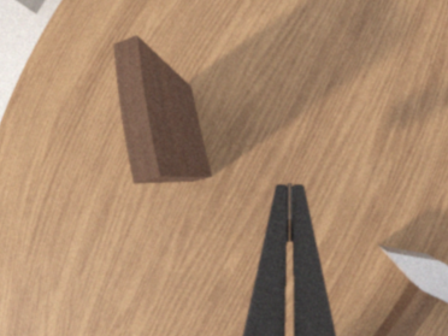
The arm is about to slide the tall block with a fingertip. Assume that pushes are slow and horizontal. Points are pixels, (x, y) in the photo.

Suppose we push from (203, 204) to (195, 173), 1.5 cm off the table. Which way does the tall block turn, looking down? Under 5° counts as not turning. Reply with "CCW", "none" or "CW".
none
